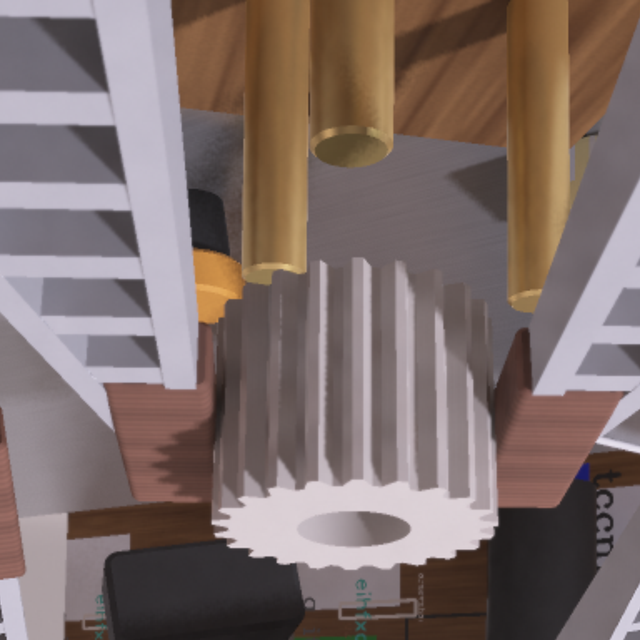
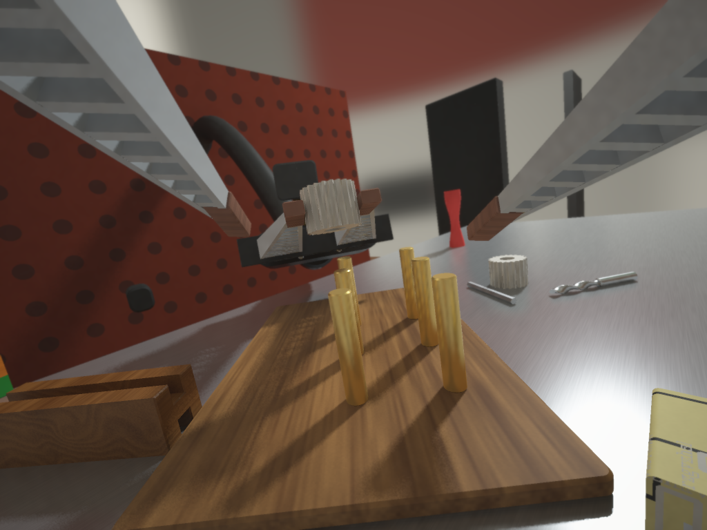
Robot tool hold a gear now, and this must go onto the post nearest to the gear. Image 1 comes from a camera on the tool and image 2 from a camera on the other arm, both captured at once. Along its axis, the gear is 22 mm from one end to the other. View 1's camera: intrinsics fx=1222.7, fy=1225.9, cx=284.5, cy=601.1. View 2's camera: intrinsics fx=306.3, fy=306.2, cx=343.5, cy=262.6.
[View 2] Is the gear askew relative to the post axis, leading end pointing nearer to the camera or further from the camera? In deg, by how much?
9° nearer
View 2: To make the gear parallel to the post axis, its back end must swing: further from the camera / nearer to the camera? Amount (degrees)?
9° nearer
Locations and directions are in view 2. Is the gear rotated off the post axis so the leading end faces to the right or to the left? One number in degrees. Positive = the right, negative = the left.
2
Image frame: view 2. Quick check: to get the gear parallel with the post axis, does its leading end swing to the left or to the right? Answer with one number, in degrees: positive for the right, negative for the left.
-2
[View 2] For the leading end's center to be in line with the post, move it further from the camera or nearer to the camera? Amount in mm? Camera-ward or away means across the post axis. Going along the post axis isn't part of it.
4 mm nearer
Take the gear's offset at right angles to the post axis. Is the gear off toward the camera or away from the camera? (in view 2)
away from the camera
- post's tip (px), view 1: (351,151)
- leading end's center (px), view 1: (354,329)
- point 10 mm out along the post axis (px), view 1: (350,240)
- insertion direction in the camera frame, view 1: [0.01, -1.00, 0.10]
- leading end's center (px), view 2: (334,229)
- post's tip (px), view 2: (342,270)
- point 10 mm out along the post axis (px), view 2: (339,251)
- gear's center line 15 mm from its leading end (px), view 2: (329,200)
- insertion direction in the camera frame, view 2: [0.16, 0.97, 0.17]
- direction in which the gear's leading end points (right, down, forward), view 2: [0.19, 0.98, 0.01]
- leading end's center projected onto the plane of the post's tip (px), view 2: (341,269)
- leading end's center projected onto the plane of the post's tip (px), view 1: (355,135)
